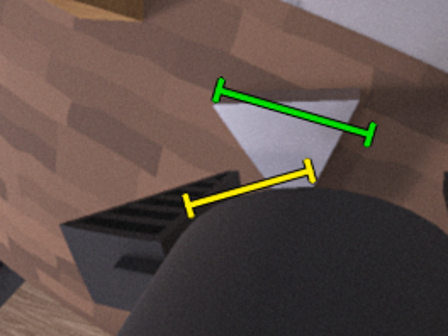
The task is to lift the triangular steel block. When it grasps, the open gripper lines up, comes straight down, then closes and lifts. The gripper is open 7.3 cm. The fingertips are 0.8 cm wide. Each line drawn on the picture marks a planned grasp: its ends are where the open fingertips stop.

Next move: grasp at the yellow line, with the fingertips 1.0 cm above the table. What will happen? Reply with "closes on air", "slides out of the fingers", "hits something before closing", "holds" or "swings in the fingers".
hits something before closing
